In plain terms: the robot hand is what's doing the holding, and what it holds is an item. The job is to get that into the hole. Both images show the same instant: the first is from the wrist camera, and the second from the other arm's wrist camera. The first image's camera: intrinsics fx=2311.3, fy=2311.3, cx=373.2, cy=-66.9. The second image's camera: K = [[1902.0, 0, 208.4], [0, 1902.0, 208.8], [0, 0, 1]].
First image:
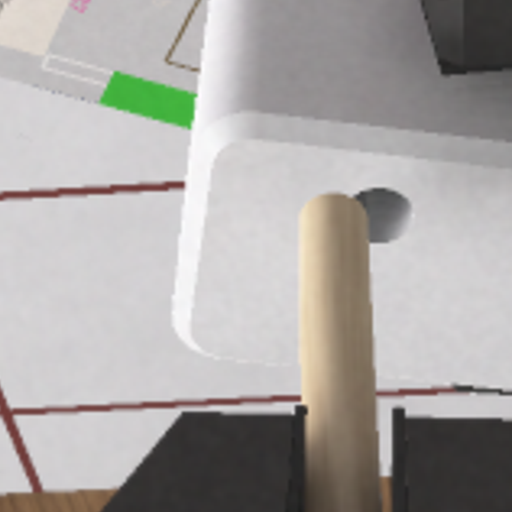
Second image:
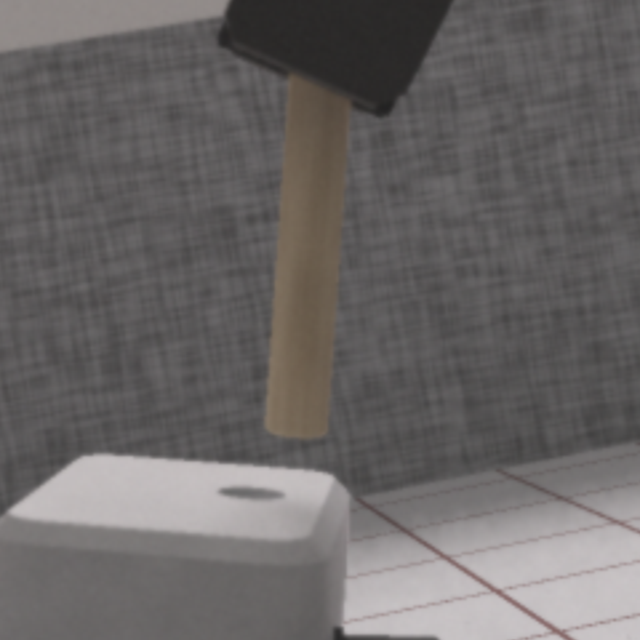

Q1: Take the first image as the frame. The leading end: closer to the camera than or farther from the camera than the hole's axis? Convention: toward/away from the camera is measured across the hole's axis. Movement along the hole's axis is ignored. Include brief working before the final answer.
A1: The first image: leading end at (333, 217), hole at (378, 215)
The second image: leading end at (296, 432), hole at (251, 493)
Let g be the gap along the axis, d the offset away from the first image's camera, and s the offset to the right in the first image
s ≈ -3.3 mm
In the first image it looks 0.1 mm out along the axis: 0.63 g + 0.78 d + 0.01 s = 0.1
In the second image it looks 4.9 mm out along the axis: 0.98 g - 0.01 d - 0.18 s = 4.9
Solving: g = 4.4 mm, d = -3.4 mm
=> Closer
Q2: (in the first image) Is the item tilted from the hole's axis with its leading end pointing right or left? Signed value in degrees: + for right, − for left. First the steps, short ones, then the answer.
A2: Leading end at (333, 217)
20 mm back along its center line: (339, 410)
If it were straight, that would be at (329, 412)
The difference has a component of 9.9 px right
At about 15.48 px/mm, that's 9.9 / 15.48 = 0.6 mm
Its tail end leans asin(0.6 / 20) = 2° that way, so its leading end points left
=> -2
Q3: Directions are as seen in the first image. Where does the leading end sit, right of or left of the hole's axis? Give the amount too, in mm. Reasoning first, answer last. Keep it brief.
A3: Leading end at (333, 217), hole at (378, 215)
Gap along the axis ≈ 4.4 mm
Pushed straight in, it lands at (333, 179)
Its miss has a component of 44.9 px left
Scale that way ≈ 13.52 px/mm
Offset = 44.9 / 13.52 = 3.3 mm
=> Left, 3.3 mm
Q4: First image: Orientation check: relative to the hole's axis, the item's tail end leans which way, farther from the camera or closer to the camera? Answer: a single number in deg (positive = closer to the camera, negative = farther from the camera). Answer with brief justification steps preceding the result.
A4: If it were straight, the item would be seen about 39° from end-on
It's seen about 38° from end-on
Its tail end leans 39 - 38 = 1° closer to the camera, so its leading end points farther from the camera
=> 1
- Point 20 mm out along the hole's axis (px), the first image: (379, 404)
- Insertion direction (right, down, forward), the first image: [0.00, -0.53, 0.85]
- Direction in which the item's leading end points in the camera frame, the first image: [-0.03, -0.52, 0.85]
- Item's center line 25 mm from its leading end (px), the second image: (318, 115)
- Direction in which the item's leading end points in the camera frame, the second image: [-0.07, 1.00, 0.06]
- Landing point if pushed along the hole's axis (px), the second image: (292, 488)
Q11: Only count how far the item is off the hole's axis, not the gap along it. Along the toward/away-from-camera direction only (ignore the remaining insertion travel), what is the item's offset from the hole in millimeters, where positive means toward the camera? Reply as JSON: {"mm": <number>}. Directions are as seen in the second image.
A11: {"mm": -3.5}
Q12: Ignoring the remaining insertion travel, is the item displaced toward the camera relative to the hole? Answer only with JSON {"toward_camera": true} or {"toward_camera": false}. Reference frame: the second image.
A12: {"toward_camera": false}
